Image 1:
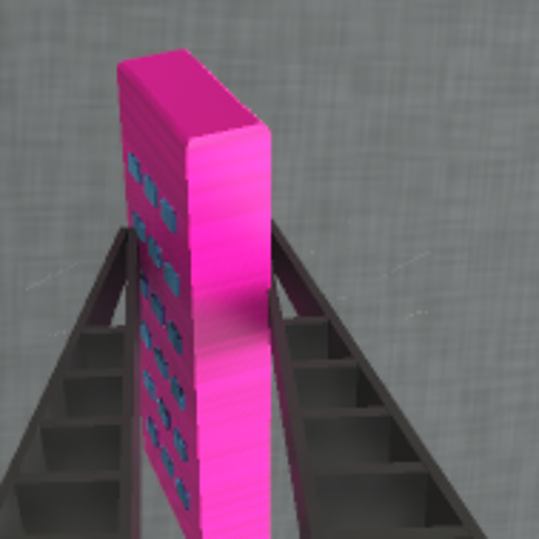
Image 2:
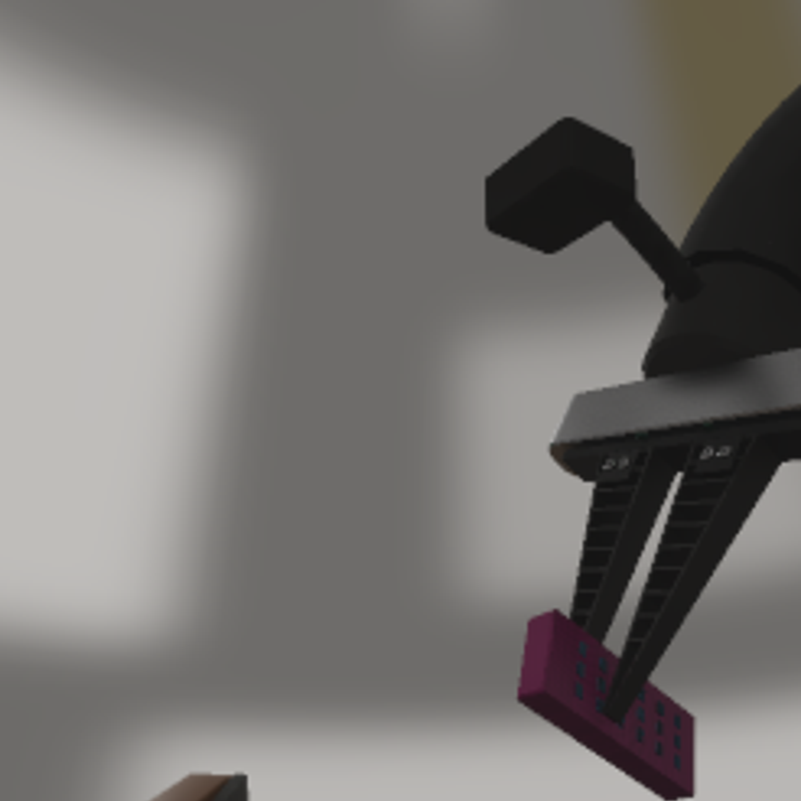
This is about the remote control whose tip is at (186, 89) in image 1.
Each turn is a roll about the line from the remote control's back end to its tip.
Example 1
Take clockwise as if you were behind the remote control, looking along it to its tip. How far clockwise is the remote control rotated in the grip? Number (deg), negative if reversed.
19
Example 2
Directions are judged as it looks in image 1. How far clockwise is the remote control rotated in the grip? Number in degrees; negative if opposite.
-19
